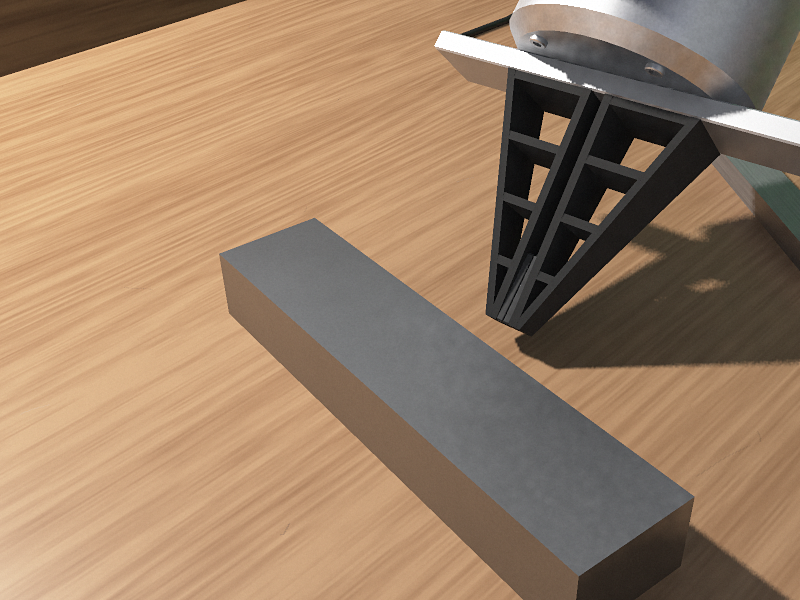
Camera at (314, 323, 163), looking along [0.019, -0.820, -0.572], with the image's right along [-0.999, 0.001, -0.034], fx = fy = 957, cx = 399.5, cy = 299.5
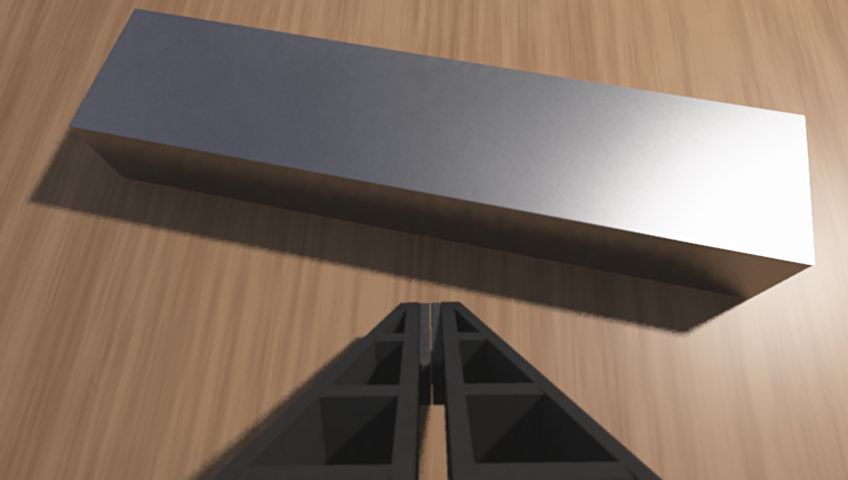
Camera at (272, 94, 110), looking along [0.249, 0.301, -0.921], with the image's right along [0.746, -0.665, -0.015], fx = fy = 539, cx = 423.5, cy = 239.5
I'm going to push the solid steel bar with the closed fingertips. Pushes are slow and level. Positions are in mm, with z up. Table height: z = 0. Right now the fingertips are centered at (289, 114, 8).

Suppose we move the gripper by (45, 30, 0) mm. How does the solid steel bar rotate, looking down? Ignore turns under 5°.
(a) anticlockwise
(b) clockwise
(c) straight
a

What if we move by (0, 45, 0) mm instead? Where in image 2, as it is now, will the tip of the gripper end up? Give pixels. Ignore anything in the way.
(292, 171)

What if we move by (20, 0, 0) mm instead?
(502, 257)

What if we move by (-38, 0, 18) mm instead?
(236, 459)

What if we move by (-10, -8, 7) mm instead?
(419, 382)
